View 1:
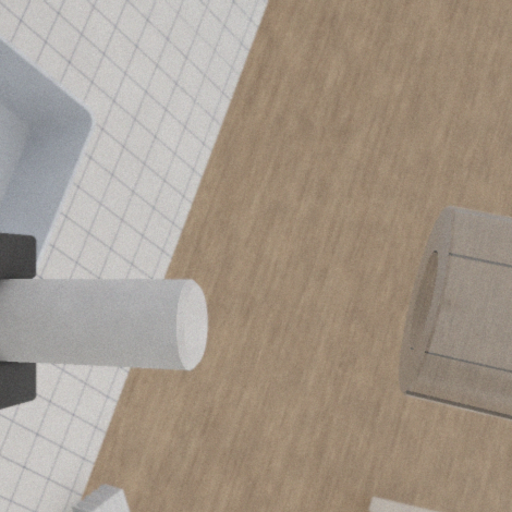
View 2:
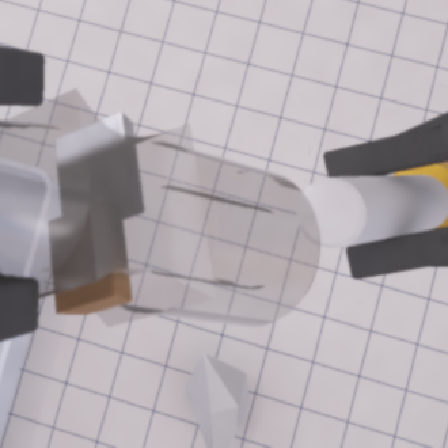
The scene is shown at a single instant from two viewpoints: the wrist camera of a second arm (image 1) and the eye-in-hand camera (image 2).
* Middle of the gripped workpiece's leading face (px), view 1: (423,300)
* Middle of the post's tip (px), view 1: (196,324)
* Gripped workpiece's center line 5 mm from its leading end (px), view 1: (467,309)
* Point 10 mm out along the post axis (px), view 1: (273,326)
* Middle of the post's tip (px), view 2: (329,213)
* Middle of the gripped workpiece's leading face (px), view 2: (253,247)
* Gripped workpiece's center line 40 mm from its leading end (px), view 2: (69,210)
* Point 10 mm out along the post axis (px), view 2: (310,215)
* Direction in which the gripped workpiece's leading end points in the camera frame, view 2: [0.72, 0.20, 0.67]
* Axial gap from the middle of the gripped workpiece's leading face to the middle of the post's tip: 27 mm
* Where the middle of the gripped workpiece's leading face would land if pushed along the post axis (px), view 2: (311,238)
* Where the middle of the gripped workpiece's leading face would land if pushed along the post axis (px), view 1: (205,297)

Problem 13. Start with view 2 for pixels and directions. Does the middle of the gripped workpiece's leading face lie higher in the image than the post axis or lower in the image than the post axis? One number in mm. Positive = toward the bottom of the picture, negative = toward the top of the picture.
4

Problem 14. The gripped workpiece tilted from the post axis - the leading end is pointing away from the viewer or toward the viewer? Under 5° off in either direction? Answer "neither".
Toward

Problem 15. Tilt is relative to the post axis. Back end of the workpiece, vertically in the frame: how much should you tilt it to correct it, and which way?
12°, down

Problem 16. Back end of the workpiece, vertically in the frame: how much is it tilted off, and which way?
12°, up

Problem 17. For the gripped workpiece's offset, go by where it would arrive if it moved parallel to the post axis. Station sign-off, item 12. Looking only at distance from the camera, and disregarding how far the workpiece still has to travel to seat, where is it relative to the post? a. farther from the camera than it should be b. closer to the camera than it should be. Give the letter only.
a
